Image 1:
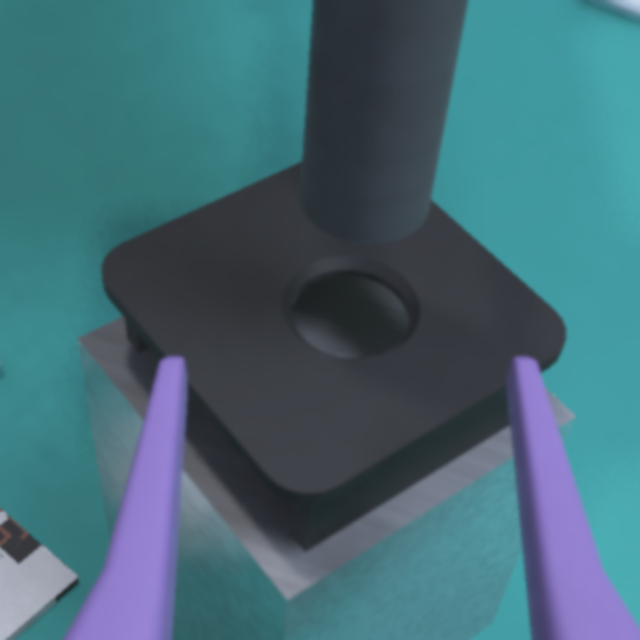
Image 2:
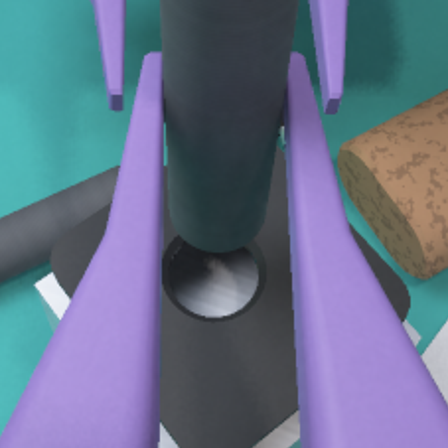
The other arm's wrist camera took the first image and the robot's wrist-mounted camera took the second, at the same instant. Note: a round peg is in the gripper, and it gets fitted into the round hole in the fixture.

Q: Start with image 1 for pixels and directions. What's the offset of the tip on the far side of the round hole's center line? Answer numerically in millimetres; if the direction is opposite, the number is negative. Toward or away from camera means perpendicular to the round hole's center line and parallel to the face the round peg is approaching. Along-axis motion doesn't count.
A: -2.0
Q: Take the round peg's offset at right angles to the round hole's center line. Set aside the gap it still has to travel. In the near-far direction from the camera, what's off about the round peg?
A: It's too near the camera.
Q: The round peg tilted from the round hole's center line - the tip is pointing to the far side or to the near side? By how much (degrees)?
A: 0°
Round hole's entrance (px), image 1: (351, 305)
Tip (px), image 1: (364, 203)
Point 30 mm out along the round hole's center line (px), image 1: (377, 98)
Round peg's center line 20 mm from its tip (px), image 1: (384, 39)
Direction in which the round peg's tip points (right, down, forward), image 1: [-0.06, 0.60, 0.80]
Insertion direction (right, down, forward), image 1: [-0.06, 0.60, 0.80]
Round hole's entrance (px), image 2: (213, 270)
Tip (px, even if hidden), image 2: (217, 209)
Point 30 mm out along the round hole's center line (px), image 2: (218, 184)
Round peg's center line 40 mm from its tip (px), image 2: (226, 48)
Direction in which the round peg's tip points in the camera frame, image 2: [0.00, 0.52, 0.86]
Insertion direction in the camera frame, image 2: [0.00, 0.52, 0.86]
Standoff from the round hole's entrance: 18.1 mm
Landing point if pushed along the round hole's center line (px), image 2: (214, 258)
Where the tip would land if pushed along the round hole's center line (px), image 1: (349, 318)
